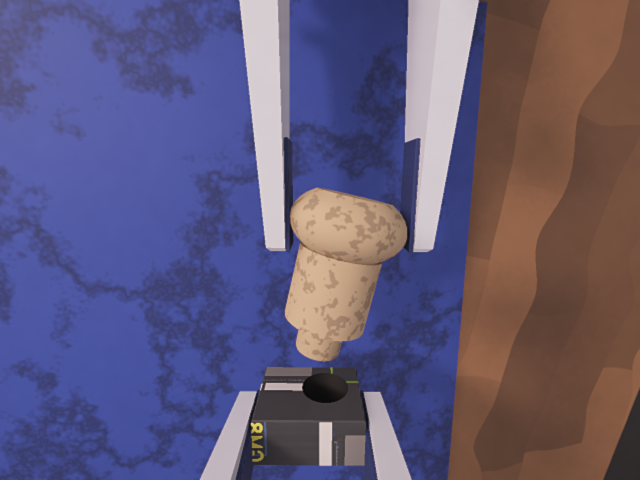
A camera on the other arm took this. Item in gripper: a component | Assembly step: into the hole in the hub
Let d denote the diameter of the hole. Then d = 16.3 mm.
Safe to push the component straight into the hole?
Not yet. Tilt the component's rear end 13° left, pivoting on its tip. Shift the component 3.0 mm right and 3.0 mm towards the camera. Then push it straight in.
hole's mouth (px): (325, 386)
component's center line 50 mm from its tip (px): (351, 210)
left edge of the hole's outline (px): (302, 386)
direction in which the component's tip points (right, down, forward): [-0.22, 0.96, 0.19]
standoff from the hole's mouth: 13.0 mm
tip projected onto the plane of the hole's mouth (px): (316, 381)
